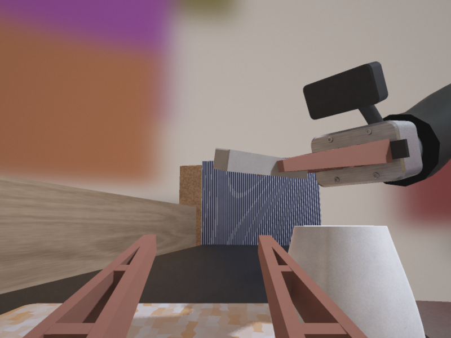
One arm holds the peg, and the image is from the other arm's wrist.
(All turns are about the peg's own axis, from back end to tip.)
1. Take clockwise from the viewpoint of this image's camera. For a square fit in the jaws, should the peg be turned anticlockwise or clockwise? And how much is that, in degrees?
anticlockwise, 14°
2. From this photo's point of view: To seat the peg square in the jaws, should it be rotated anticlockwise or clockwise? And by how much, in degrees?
anticlockwise, 14°
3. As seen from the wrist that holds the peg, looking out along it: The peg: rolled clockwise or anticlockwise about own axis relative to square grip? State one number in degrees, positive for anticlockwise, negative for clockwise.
14
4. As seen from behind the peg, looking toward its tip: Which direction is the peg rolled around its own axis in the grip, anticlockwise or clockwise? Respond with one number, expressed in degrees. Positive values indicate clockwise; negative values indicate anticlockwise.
-14
